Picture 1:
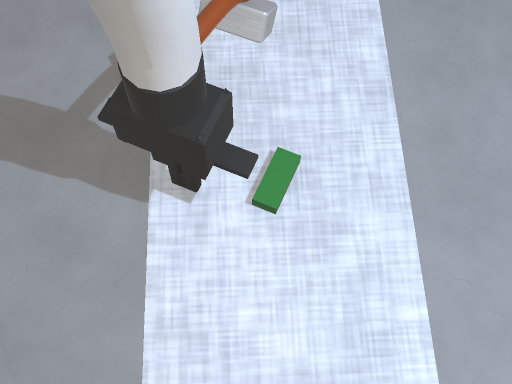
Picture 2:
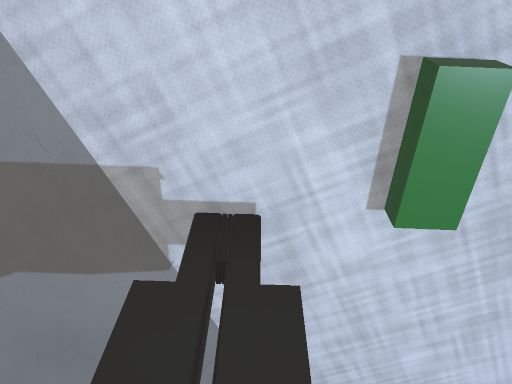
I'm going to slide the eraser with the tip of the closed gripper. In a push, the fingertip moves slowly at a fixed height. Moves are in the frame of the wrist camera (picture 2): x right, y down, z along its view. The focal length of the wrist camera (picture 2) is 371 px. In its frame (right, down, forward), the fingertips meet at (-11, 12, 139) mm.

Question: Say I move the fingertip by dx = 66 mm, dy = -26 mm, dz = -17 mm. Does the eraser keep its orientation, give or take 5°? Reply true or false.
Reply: true
